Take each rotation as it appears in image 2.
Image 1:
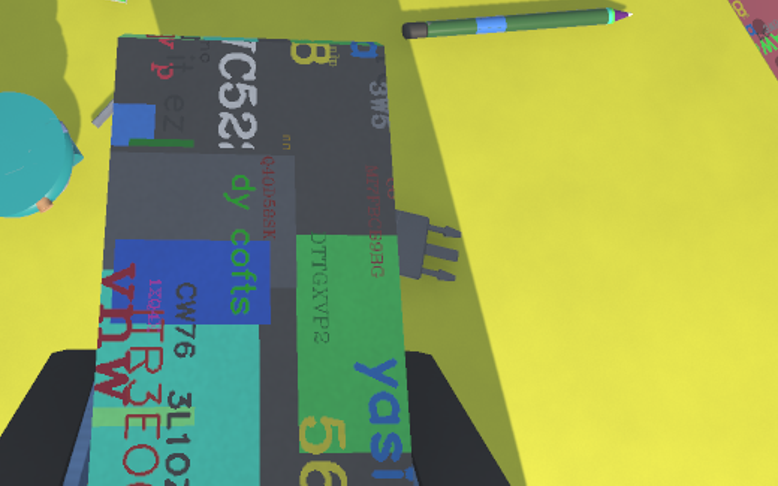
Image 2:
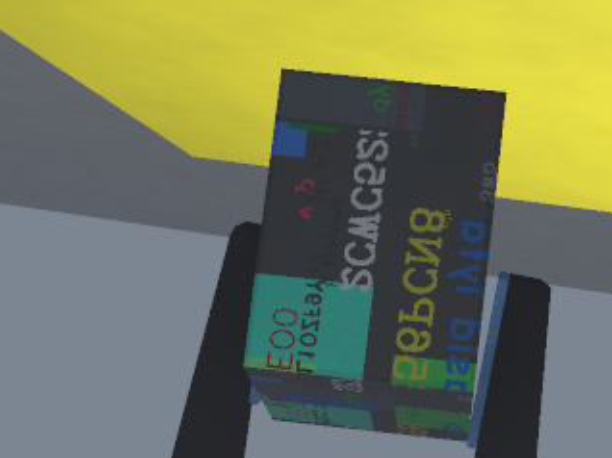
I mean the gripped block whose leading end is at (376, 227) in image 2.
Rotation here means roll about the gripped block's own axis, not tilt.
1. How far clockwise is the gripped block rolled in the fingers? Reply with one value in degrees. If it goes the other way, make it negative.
-5.0

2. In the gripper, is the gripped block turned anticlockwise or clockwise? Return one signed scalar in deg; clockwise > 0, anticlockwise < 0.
-5.0
